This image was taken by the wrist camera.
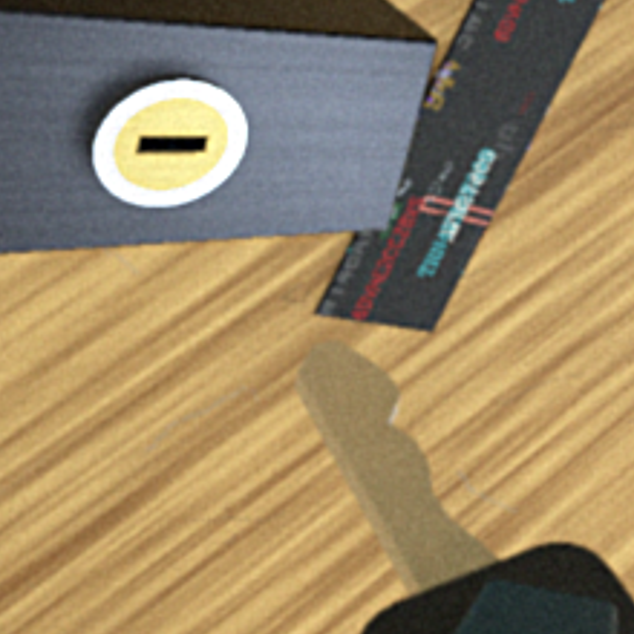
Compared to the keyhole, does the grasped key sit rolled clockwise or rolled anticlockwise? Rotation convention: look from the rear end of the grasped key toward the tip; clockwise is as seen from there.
anticlockwise
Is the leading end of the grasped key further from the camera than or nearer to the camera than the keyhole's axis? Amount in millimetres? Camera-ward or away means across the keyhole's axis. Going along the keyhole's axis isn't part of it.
0 mm
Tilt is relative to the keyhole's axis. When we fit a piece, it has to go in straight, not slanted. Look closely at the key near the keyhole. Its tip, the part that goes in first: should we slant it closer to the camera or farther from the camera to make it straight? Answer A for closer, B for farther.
B
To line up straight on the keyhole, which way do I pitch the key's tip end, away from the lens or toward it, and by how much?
Away from the lens, 3.9°
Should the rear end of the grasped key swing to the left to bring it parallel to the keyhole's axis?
no
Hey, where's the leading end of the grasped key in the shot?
[324, 350]
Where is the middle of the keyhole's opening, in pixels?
[173, 144]
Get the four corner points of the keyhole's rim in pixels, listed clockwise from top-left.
[139, 135], [209, 135], [205, 153], [135, 153]
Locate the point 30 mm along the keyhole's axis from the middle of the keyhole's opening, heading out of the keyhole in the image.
[260, 263]
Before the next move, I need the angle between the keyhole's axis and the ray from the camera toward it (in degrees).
31.4°
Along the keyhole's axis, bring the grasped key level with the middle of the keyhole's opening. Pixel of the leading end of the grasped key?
[172, 145]
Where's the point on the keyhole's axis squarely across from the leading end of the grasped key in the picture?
[324, 349]
